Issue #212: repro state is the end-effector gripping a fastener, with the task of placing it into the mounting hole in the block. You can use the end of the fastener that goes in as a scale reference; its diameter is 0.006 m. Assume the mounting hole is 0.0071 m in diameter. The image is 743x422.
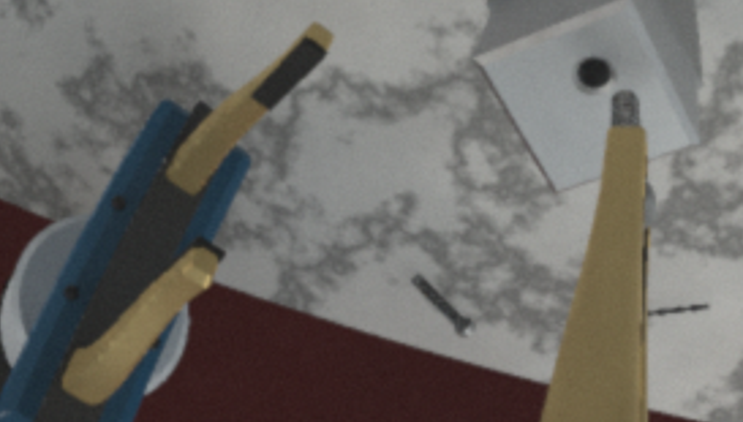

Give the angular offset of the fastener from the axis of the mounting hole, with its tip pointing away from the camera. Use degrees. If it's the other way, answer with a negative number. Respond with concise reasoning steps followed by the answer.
Tip at (624, 102)
10 mm back along its center line: (625, 126)
If it were straight, that would be at (623, 128)
The difference has a component of 2.6 px toward the camera
At about 4.37 px/mm, that's 2.6 / 4.37 = 0.6 mm
Its back end leans asin(0.6 / 10) = 3° that way, so its tip points away from the camera
Answer: 3
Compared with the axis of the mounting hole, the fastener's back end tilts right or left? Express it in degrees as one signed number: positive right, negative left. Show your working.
Tip at (624, 102)
10 mm back along its center line: (625, 126)
If it were straight, that would be at (623, 128)
The difference has a component of 2.2 px right
At about 5.19 px/mm, that's 2.2 / 5.19 = 0.4 mm
Its back end leans asin(0.4 / 10) = 2° that way, so its tip points left
Answer: 2
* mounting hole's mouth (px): (593, 76)
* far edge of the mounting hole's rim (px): (592, 91)
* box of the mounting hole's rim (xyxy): [576, 61, 610, 91]
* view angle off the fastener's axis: 28°
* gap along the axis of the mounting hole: 6.8 mm
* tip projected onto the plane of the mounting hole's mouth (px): (626, 85)
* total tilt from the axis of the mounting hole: 4°
